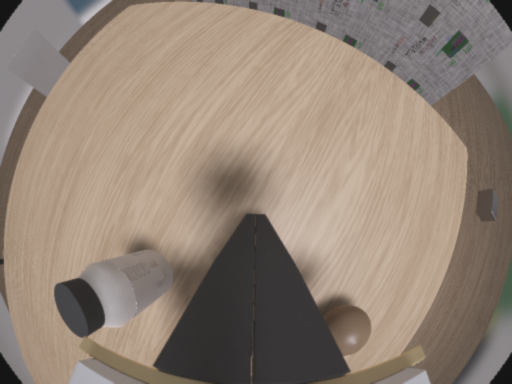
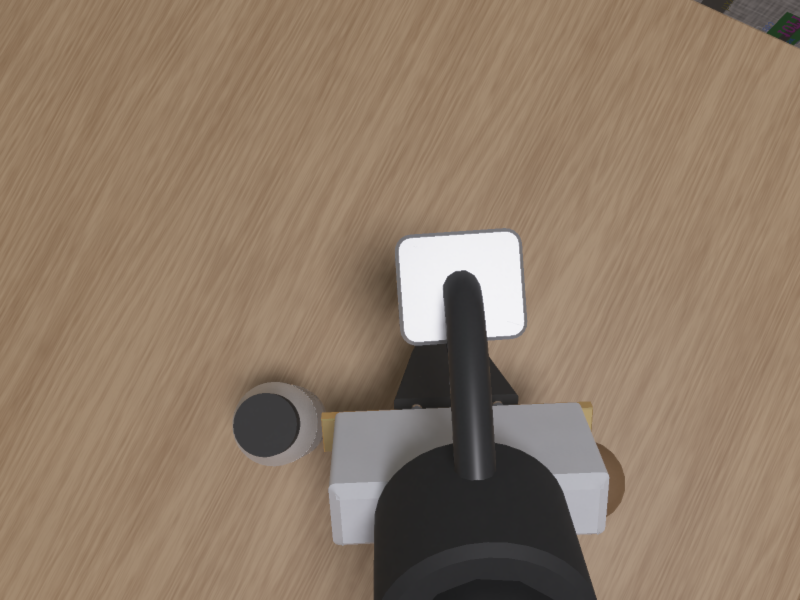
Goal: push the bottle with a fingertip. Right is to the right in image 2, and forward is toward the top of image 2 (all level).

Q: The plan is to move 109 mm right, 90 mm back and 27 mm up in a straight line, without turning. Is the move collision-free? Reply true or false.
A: false
